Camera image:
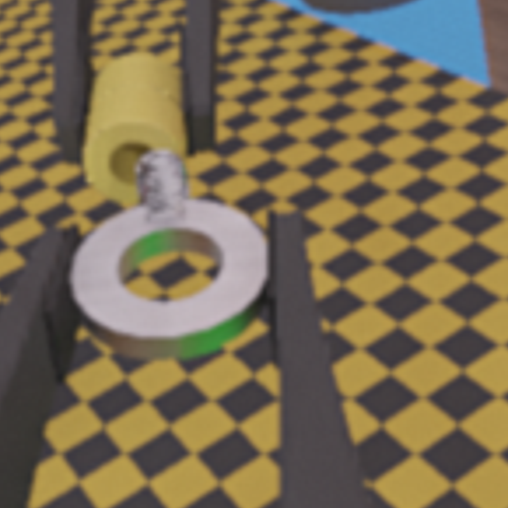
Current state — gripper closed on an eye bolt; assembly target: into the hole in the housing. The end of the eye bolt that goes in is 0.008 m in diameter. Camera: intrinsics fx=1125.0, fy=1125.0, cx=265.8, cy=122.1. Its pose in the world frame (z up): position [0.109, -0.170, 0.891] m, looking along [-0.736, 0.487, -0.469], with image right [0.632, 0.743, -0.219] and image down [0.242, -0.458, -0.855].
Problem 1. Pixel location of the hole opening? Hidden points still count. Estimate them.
[134, 163]

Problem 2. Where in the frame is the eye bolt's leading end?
[161, 169]

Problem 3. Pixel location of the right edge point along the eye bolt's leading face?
[185, 169]

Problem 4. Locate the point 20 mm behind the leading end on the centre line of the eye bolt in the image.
[170, 256]

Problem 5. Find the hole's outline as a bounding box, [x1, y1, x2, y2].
[108, 141, 160, 185]

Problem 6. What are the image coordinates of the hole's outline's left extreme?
[108, 162]

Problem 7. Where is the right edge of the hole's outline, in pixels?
[160, 165]

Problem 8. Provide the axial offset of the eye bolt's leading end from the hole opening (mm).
4.8

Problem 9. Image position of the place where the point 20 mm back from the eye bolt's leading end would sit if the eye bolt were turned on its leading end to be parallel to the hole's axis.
[158, 245]

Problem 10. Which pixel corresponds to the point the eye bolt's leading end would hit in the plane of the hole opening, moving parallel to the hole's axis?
[161, 154]

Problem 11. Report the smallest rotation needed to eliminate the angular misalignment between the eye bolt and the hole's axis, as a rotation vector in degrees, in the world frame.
[-4, -5, -3]

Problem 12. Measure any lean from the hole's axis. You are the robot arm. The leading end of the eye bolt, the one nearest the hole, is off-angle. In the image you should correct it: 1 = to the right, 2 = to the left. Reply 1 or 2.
1

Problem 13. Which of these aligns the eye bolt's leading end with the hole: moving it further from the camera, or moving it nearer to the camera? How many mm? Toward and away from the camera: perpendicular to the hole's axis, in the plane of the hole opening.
2.1 mm further

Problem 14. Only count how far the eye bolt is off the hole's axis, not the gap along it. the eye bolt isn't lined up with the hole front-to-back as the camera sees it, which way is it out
forward, toward the camera

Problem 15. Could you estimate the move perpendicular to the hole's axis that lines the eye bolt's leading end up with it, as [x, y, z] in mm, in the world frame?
[-2.9, -3.7, -0.6]

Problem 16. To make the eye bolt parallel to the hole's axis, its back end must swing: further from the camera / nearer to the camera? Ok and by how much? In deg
6° nearer

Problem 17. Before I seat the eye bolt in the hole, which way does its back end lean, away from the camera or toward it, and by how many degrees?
Away from the camera, by 6 degrees.

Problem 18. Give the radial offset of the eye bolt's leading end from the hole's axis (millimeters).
4.8
